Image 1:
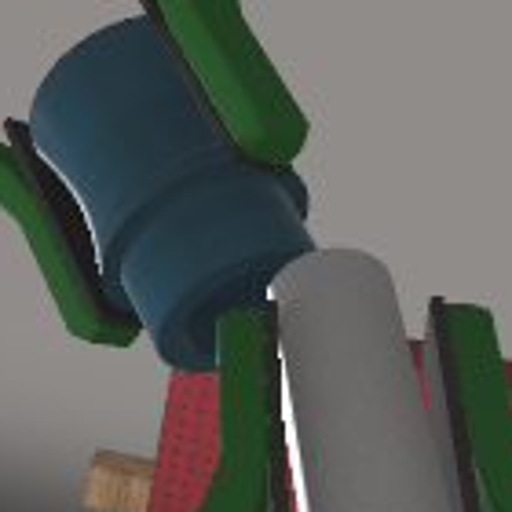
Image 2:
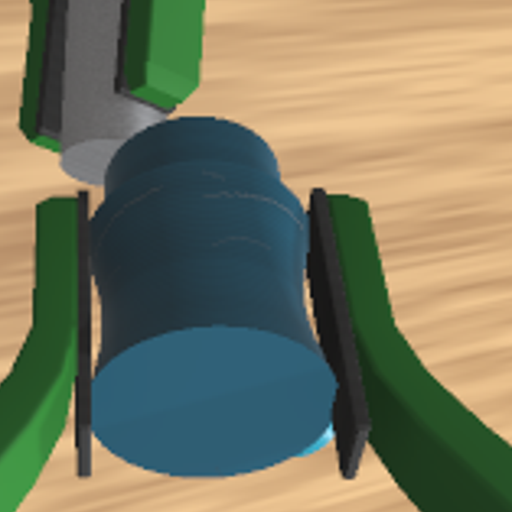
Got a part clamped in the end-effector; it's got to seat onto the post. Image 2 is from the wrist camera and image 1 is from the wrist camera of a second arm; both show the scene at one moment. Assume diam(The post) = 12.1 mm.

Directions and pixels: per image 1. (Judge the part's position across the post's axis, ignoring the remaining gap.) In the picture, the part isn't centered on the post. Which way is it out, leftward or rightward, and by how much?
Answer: Leftward, 8 mm
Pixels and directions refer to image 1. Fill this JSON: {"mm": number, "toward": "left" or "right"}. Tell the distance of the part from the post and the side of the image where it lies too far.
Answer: {"mm": 8, "toward": "left"}
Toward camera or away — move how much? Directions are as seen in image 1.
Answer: 4 mm toward the camera.
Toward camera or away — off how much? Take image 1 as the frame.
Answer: 4 mm away from the camera.
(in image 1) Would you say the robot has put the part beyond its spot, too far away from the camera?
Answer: Yes
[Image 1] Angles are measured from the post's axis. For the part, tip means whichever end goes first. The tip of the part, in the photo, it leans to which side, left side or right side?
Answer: right
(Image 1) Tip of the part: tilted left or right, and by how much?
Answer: Right by 17°
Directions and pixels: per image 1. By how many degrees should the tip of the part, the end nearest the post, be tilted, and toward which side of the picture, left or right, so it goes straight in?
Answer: 17° to the left
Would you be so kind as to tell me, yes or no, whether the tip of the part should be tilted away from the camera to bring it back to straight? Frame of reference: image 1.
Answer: No
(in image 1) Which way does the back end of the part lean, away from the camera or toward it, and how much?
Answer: Toward the camera, 14 degrees.
